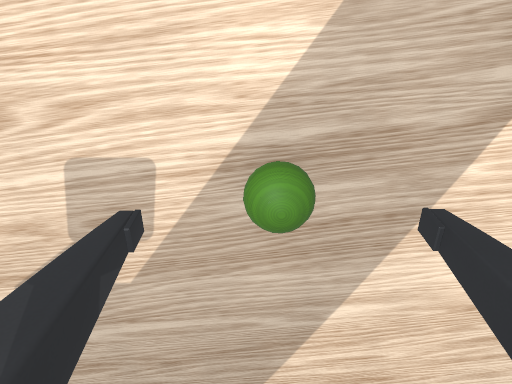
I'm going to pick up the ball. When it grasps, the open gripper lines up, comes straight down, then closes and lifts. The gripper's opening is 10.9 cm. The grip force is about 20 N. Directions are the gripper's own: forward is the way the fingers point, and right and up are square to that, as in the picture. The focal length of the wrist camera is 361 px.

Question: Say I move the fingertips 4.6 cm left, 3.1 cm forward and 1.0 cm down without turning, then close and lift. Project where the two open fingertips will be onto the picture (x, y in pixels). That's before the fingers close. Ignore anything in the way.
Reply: [68, 205] and [293, 204]

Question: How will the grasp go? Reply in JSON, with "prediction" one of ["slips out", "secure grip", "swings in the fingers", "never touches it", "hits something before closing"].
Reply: {"prediction": "hits something before closing"}

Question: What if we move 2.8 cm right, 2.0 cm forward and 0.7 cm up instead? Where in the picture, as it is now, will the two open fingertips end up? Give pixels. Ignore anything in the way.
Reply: [216, 182] and [466, 181]

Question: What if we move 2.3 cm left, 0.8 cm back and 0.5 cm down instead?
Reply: [78, 243] and [365, 242]

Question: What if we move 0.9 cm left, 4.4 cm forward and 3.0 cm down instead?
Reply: [157, 226] and [359, 225]

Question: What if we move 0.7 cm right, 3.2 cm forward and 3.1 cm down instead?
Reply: [182, 239] and [394, 238]

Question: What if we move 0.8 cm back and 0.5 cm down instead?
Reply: [139, 242] and [424, 241]

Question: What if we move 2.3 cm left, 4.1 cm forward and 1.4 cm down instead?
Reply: [124, 201] and [337, 200]

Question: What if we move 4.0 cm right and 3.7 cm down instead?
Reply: [245, 291] and [493, 290]

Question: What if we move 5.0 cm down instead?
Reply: [158, 313] and [397, 312]
